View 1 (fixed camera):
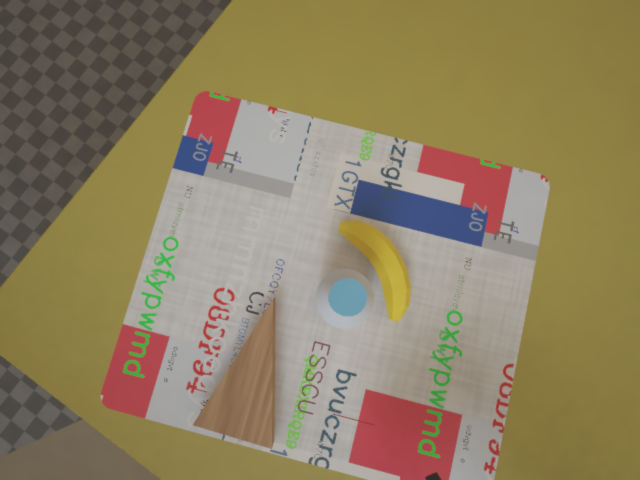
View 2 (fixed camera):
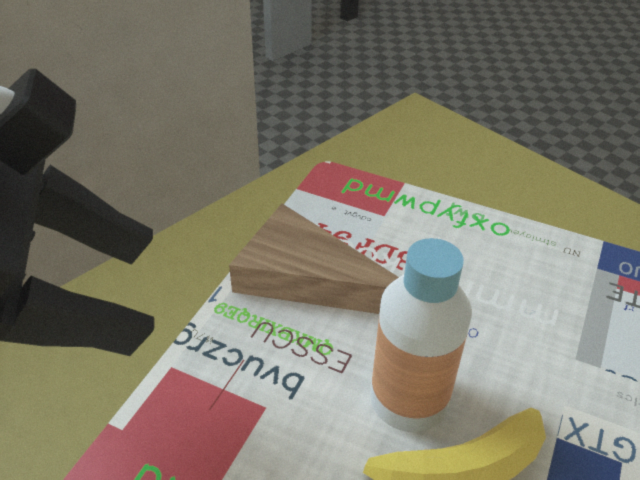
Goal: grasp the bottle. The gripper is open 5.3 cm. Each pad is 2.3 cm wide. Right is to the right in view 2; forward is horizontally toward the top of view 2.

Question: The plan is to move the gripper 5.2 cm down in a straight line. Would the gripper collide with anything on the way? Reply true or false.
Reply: false
